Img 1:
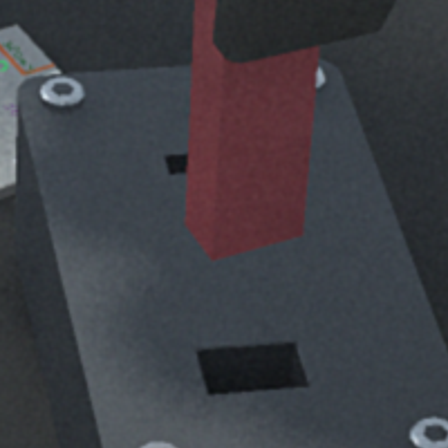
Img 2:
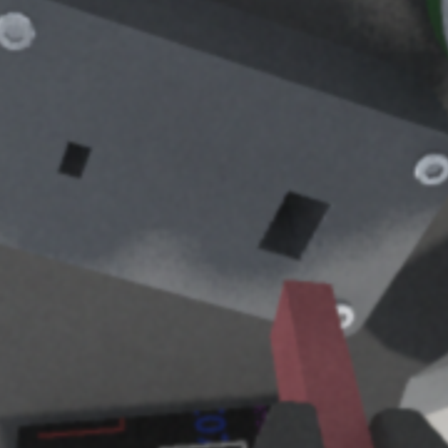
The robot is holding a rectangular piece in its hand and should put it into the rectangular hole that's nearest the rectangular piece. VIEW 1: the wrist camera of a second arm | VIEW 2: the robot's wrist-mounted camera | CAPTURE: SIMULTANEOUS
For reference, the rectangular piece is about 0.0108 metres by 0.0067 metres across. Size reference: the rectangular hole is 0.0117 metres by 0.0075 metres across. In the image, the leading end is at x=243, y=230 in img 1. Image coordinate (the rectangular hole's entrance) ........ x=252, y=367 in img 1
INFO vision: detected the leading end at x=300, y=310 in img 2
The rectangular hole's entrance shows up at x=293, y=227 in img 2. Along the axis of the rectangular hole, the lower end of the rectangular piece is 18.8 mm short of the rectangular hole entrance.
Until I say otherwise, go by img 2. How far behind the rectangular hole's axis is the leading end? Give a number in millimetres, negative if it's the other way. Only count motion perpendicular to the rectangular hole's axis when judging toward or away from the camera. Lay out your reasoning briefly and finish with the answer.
Img 2: leading end at x=300, y=310, rectangular hole at x=293, y=227
Img 1: leading end at x=243, y=230, rectangular hole at x=252, y=367
Let g be the gap along the axis, d the offset away from img 2's camera, and s the offset to the right in img 2
s ≈ -2.4 mm
In img 2 it looks 11.9 mm out along the axis: 0.58 g + 0.81 d + 0.01 s = 11.9
In img 1 it looks 14.3 mm out along the axis: 0.75 g - 0.54 d - 0.39 s = 14.3
Solving: g = 18.8 mm, d = 1.3 mm
Final answer: +1.3
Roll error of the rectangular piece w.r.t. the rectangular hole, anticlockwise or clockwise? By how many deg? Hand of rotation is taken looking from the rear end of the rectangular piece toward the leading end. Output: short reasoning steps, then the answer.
Across its leading end, its midline runs from x=277, y=308 to x=323, y=312
Matched to the rectangular hole, that would run from x=279, y=304 to x=321, y=316
So it's rolled about 15° anticlockwise
Final answer: anticlockwise, 15°
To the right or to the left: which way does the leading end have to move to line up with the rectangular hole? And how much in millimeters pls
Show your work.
Leading end at x=300, y=310, rectangular hole at x=293, y=227
Gap along the axis ≈ 18.8 mm
Pushed straight in, it lands at x=280, y=236
Its miss has a component of 15.1 px to the left
Scale that way ≈ 6.27 px/mm
Offset = 15.1 / 6.27 = 2.4 mm
Final answer: right, 2.4 mm
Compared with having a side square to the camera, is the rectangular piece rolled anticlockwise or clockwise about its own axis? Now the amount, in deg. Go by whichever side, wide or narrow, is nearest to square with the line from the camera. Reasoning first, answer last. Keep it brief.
Across its leading end, its midline runs from x=277, y=308 to x=323, y=312
Square to the camera, that would run from x=277, y=314 to x=323, y=306
So it's rolled about 20° clockwise
Final answer: clockwise, 20°
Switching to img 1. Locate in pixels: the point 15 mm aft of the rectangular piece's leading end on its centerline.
x=251, y=112
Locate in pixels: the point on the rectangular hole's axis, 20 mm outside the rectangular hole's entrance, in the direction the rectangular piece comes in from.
x=269, y=226
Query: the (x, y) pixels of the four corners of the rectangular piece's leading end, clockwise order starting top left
x=185, y=224, x=274, y=200, x=302, y=235, x=212, y=261
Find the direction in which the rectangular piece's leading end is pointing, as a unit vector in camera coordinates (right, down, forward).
[-0.02, 0.65, 0.76]
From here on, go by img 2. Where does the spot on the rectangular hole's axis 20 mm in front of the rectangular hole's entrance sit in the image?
x=316, y=305
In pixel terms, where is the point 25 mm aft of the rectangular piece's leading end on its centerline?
x=326, y=443
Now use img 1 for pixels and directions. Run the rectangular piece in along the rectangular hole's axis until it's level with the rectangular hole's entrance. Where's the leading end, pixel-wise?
x=229, y=361
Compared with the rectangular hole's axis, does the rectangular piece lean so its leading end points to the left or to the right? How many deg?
right, 2°
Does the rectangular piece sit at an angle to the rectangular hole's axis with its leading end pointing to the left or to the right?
right
